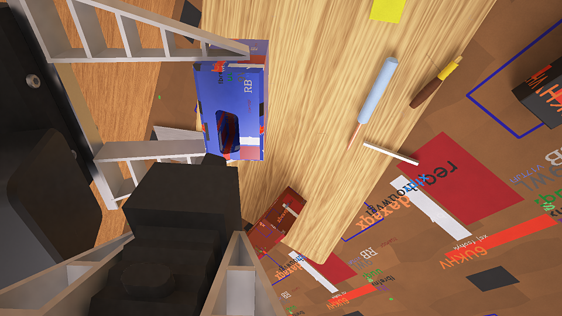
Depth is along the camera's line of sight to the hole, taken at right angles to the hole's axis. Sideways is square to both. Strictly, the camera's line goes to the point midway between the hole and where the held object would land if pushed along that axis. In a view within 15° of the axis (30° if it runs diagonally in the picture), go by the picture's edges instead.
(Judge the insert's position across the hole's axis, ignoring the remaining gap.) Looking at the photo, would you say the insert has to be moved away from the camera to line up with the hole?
No
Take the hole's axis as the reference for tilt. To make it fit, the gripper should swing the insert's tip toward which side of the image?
Left
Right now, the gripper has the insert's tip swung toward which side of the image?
Right
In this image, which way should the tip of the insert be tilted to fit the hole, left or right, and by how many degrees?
Left, 2.3 degrees
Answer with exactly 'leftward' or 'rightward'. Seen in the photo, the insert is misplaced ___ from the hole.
rightward
